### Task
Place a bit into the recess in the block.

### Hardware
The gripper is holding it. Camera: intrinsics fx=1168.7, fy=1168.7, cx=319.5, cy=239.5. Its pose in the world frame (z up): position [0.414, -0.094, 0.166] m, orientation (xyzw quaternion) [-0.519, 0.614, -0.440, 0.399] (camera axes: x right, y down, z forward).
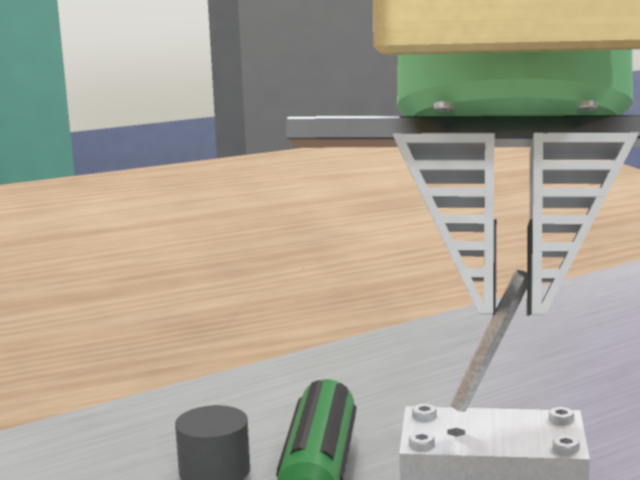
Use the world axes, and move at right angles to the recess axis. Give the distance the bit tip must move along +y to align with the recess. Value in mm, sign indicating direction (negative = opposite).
0.6
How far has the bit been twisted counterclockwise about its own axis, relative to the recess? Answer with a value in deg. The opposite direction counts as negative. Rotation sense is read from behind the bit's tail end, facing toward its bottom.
0
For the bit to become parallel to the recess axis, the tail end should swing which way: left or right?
Left
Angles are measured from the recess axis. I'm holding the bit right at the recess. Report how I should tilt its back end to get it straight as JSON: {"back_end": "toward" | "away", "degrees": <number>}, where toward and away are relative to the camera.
{"back_end": "away", "degrees": 4}
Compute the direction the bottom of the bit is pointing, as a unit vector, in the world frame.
[0.17, 0.36, -0.92]
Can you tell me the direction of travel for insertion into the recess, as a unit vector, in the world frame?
[0.00, 0.00, -1.00]
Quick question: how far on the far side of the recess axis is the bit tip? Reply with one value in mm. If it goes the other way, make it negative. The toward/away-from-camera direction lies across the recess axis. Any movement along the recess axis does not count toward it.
0.9
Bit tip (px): [457, 407]
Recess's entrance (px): [456, 432]
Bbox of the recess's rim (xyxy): [446, 427, 465, 436]
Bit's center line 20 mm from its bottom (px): [488, 345]
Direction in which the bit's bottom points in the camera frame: [-0.35, 0.86, 0.38]
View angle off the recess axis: 64°
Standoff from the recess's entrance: 6.8 mm
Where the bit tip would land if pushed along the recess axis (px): [457, 430]
